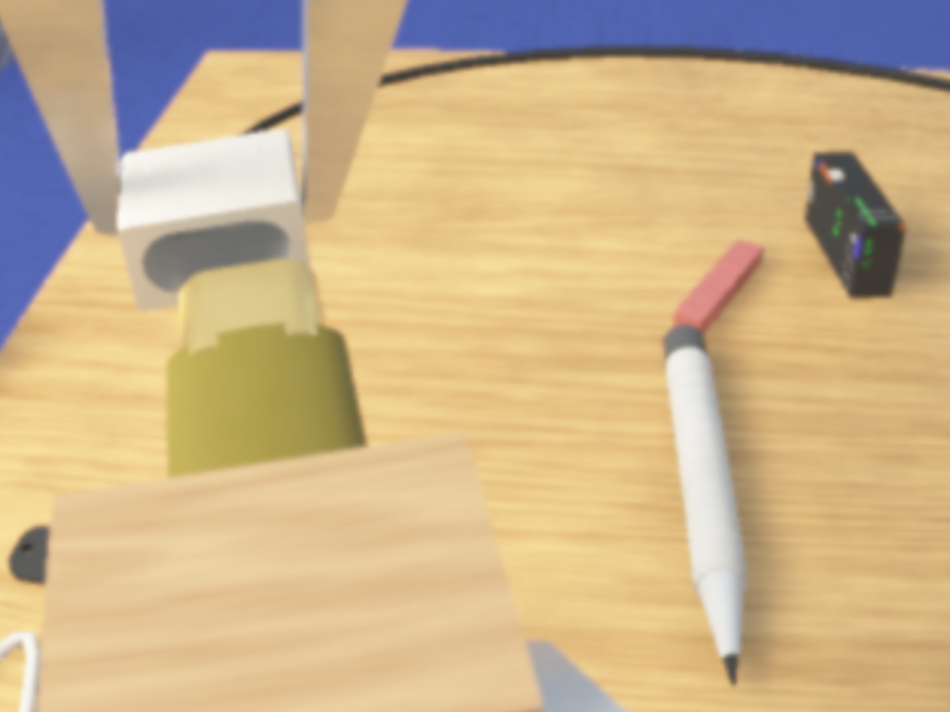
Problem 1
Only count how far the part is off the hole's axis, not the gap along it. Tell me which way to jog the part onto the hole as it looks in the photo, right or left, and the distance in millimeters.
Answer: Left, 4.8 millimeters
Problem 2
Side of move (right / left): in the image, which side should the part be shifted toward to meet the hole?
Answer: Left
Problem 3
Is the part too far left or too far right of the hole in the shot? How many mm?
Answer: Right, 4.8 mm
